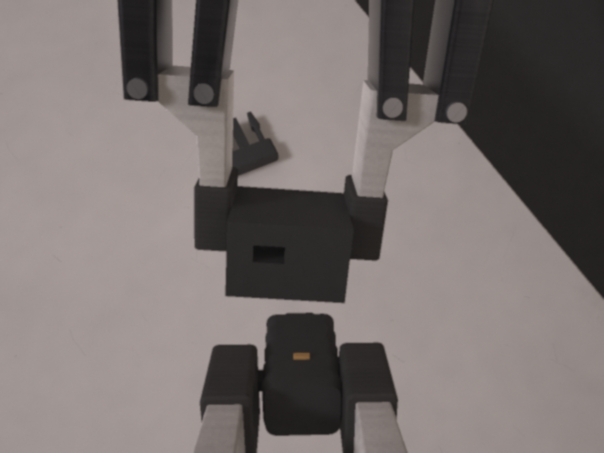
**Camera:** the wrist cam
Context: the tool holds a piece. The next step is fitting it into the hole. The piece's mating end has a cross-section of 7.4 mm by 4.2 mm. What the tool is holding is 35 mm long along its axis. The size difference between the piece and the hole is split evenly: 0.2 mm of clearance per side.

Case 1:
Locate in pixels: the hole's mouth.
(268, 254)

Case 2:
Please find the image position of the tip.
(299, 318)

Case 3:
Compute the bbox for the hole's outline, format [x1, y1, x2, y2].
[252, 245, 285, 264]

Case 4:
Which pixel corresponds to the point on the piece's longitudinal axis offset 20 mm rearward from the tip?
(301, 366)

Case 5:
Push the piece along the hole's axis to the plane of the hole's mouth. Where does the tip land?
(299, 318)

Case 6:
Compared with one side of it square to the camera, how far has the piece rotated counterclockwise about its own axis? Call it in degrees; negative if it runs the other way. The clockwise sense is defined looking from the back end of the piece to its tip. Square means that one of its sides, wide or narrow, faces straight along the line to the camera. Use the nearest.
-1.0

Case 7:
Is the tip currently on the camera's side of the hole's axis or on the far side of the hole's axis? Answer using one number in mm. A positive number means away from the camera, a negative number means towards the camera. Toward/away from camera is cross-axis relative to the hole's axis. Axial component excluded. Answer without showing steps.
+17

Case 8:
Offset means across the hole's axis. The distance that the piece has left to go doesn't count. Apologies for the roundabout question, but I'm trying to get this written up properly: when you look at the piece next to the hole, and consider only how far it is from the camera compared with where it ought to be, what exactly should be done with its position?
Move it closer to the camera
